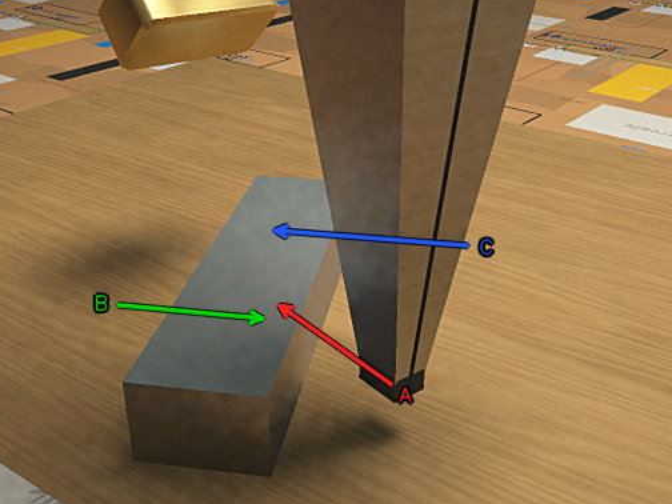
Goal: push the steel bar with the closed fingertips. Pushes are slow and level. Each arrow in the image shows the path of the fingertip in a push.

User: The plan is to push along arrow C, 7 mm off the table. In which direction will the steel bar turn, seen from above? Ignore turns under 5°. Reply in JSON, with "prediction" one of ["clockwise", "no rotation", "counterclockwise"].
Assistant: {"prediction": "counterclockwise"}
